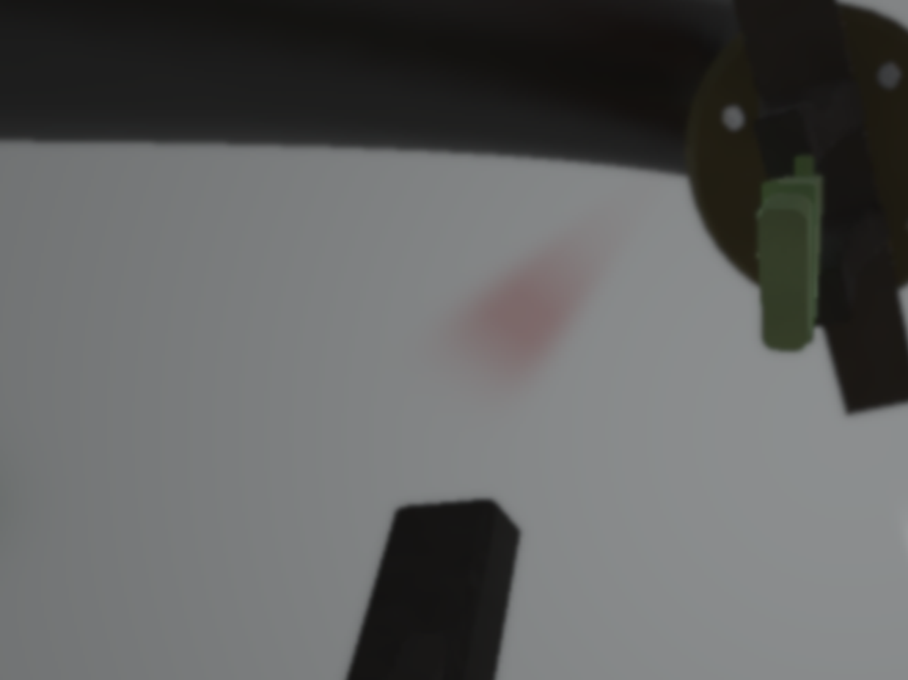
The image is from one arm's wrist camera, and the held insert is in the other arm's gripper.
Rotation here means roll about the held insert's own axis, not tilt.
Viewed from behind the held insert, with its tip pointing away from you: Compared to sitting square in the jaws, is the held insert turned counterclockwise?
yes
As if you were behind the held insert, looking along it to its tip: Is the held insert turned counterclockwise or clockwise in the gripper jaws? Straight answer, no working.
counterclockwise
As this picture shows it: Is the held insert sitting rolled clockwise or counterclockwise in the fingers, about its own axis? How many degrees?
15.8° clockwise
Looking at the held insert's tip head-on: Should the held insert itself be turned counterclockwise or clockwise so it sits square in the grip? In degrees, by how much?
15.8° counterclockwise
